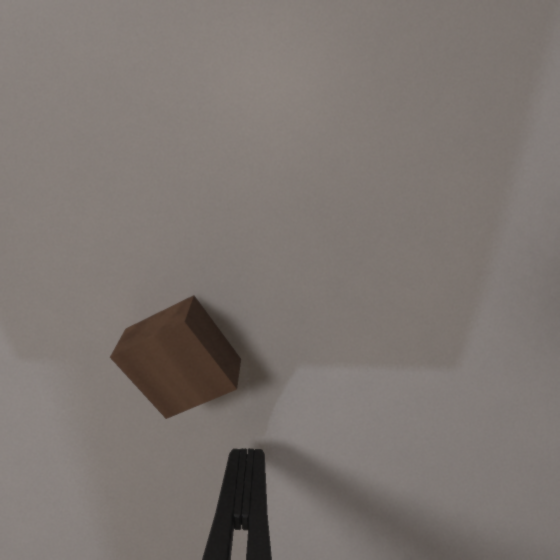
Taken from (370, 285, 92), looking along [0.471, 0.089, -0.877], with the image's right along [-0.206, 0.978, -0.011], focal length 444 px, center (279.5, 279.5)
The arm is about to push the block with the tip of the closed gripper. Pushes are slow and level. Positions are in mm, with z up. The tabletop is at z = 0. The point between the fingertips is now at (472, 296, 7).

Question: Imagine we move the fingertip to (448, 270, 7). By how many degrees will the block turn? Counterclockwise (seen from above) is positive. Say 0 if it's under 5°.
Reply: -36

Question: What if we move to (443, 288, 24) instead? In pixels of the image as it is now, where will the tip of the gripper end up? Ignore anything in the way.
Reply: (229, 426)
